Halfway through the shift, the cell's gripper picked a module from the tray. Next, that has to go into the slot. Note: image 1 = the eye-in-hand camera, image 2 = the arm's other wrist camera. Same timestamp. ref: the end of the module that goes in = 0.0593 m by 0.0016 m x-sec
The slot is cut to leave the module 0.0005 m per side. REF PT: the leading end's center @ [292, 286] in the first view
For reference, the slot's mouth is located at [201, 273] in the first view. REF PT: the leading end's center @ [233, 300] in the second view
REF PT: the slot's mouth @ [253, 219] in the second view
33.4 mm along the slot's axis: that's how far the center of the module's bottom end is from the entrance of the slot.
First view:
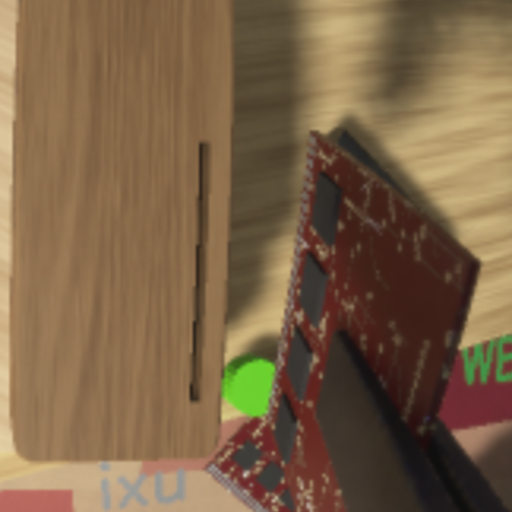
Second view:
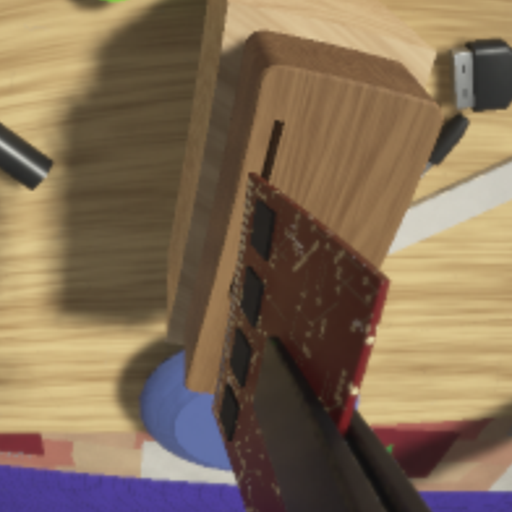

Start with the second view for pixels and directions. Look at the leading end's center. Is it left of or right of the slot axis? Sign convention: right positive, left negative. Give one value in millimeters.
-7
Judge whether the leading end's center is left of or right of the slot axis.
left
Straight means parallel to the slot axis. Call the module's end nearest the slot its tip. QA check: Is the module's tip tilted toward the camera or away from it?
The tip is tilted 17° away from the camera.
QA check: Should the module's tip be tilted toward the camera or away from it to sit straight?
The tip should be tilted 17° toward the camera.
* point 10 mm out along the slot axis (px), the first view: [214, 276]
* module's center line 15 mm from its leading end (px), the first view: [314, 323]
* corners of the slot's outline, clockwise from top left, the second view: [274, 119], [284, 121], [234, 300], [226, 298]
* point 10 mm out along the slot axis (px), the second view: [257, 241]
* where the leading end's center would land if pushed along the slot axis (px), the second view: [225, 215]
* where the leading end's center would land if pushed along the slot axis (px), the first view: [233, 273]
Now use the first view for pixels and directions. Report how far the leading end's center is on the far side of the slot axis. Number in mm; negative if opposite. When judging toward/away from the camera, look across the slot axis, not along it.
8
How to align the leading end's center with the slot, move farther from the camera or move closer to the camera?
closer
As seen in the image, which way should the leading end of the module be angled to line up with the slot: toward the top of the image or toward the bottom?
bottom
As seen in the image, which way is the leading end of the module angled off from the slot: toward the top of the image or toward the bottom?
top
